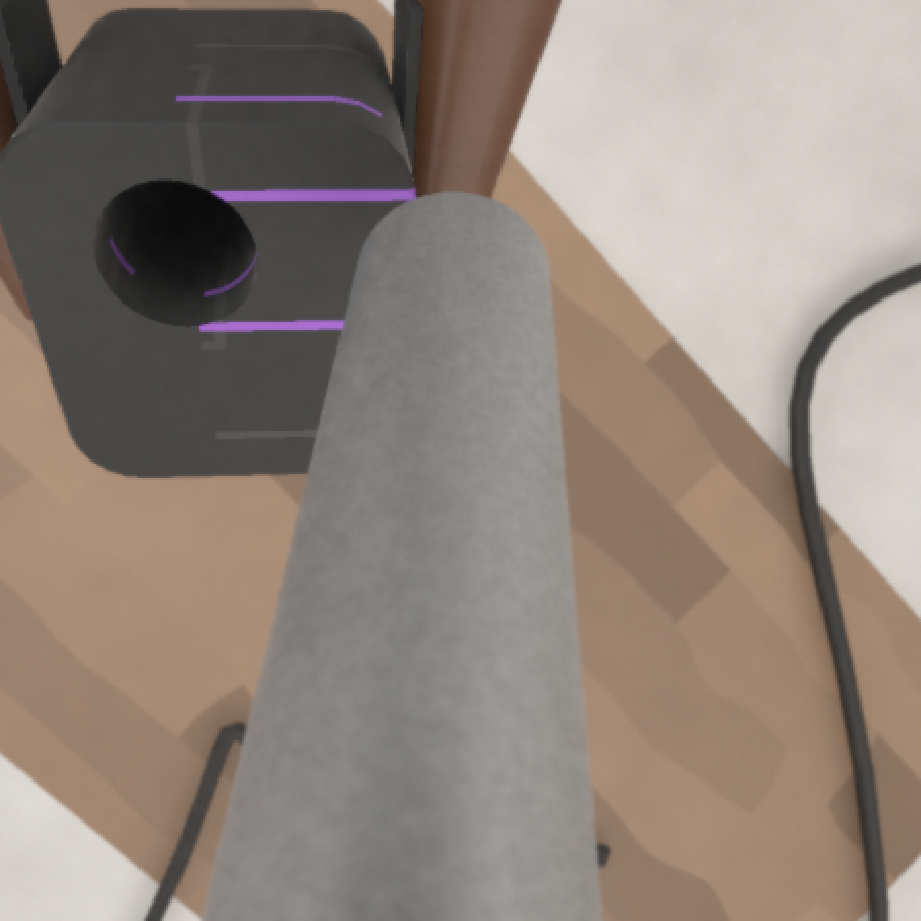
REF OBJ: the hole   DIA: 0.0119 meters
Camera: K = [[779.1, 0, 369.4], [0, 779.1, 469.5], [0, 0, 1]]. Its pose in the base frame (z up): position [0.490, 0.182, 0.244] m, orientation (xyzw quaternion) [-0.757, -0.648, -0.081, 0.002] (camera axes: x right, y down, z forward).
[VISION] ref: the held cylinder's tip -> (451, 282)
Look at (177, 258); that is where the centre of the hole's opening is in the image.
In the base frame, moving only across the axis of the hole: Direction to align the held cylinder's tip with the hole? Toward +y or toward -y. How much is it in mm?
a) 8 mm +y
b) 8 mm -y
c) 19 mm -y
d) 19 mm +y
c
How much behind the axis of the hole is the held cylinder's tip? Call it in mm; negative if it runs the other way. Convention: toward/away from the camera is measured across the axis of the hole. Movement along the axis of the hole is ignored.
-5
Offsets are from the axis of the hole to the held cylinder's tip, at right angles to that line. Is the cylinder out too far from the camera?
No
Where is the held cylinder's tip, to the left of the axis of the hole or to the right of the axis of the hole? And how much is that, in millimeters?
right, 18 mm
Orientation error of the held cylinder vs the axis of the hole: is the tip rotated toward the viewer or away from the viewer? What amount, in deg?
toward, 3°
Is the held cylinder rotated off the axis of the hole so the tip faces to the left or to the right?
right
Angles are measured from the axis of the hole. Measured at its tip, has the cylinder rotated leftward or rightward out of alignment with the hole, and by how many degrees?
Rightward, 10°
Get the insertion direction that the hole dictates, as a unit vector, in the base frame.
[-0.60, 0.13, -0.79]
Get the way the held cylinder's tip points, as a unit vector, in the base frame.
[-0.60, 0.30, -0.74]
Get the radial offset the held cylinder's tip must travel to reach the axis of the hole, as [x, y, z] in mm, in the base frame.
[1.0, -18.6, -3.8]
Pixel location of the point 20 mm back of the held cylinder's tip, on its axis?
(431, 534)
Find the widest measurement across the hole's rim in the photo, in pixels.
169 px
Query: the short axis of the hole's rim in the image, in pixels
141 px
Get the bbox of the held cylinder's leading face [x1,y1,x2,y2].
[357, 192, 549, 359]
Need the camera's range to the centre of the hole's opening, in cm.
6.1 cm
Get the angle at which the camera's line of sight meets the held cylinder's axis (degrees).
32°
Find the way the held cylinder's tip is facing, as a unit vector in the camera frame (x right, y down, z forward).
[0.12, -0.71, 0.69]
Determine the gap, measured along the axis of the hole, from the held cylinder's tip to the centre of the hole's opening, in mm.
11 mm
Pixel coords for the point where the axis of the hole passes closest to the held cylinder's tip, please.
(156, 345)
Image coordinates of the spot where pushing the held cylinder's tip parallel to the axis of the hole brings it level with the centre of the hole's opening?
(430, 201)
